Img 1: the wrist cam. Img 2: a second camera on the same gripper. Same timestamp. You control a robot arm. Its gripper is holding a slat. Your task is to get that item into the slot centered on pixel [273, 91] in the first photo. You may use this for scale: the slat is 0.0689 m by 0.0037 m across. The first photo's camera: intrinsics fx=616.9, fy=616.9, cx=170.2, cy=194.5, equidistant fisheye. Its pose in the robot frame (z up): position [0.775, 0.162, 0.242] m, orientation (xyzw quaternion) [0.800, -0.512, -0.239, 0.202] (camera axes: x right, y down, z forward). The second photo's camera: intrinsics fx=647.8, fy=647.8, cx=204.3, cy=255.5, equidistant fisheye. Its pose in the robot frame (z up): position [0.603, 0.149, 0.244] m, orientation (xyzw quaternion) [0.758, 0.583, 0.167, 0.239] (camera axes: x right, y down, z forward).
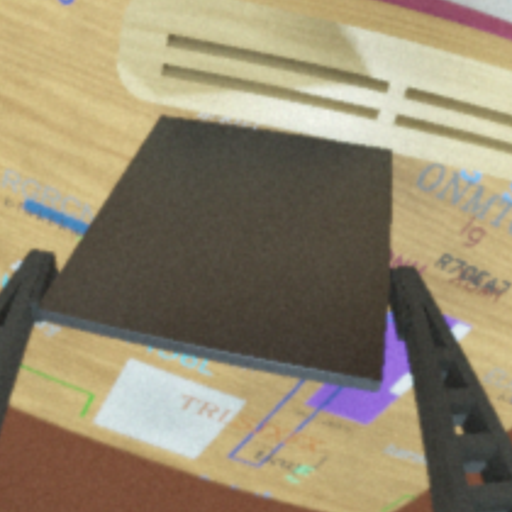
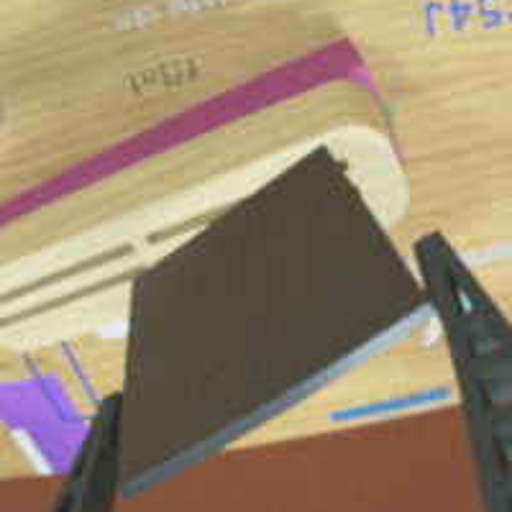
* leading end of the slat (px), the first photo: [274, 135]
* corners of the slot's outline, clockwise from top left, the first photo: [163, 63], [381, 109], [376, 121], [160, 75]
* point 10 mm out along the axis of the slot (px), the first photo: [275, 106]
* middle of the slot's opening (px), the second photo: [243, 203]
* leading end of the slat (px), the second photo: [227, 217]
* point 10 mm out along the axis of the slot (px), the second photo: [241, 221]
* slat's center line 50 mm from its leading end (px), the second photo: [247, 314]
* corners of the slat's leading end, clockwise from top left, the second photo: [131, 279], [323, 141], [330, 151], [139, 288]
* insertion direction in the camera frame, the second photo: [0.10, -0.59, 0.81]
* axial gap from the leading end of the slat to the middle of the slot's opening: 16.1 mm
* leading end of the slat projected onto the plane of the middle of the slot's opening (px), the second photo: [231, 189]
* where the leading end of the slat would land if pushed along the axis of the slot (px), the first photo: [271, 109]

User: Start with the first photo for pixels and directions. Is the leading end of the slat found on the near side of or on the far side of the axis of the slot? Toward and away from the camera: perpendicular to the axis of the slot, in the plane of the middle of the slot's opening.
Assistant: far side

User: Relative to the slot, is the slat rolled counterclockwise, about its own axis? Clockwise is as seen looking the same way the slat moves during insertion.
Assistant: yes

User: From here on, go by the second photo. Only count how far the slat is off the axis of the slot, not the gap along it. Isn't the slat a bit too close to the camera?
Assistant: Yes

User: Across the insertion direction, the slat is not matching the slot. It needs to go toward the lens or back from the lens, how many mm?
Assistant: Back from the lens, 4.7 mm.

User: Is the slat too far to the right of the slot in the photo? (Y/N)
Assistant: N
